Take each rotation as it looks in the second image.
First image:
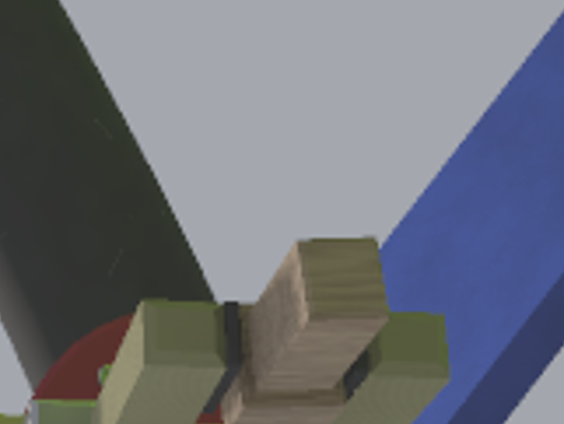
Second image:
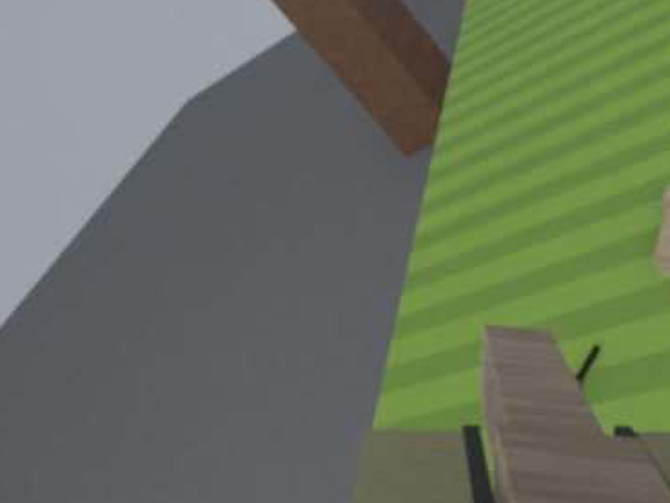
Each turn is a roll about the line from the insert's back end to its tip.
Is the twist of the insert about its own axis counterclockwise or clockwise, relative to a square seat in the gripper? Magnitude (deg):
clockwise, 5 degrees

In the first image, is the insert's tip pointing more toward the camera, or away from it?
toward
